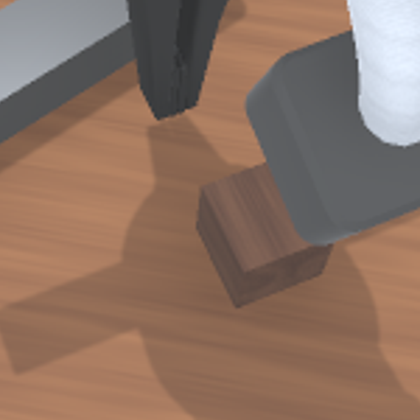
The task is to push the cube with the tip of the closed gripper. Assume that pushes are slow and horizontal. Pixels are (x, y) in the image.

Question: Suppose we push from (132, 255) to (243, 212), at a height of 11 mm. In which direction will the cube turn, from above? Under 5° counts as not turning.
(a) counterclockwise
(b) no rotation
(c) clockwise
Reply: c
